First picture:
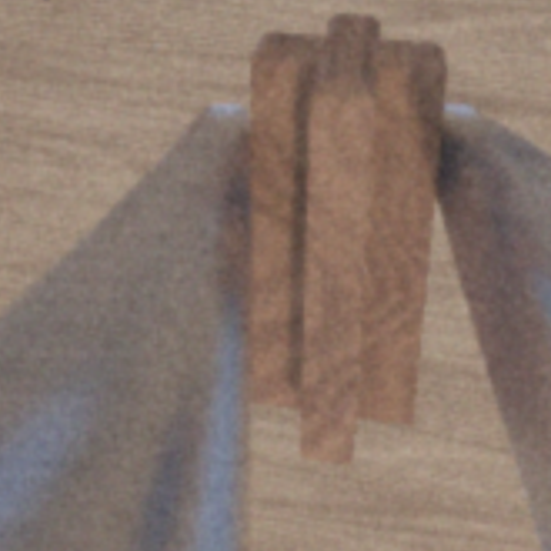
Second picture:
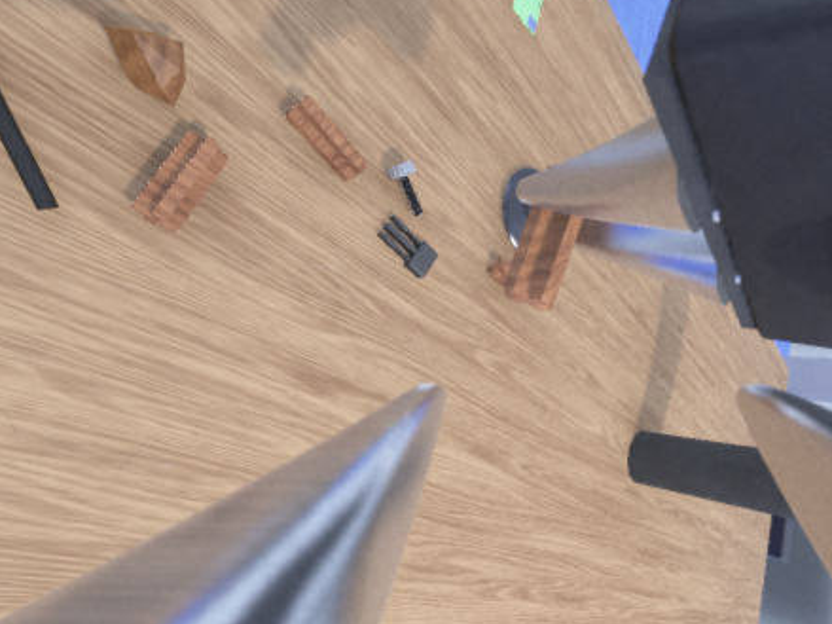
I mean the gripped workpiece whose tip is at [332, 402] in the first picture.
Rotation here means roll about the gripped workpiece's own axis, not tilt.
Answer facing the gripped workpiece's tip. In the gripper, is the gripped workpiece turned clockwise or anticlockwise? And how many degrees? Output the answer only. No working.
anticlockwise, 9.9 deg

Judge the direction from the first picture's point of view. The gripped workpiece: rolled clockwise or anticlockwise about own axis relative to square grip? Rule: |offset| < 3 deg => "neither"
clockwise

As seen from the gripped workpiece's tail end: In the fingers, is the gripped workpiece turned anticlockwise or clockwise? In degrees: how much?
clockwise, 9.9 deg
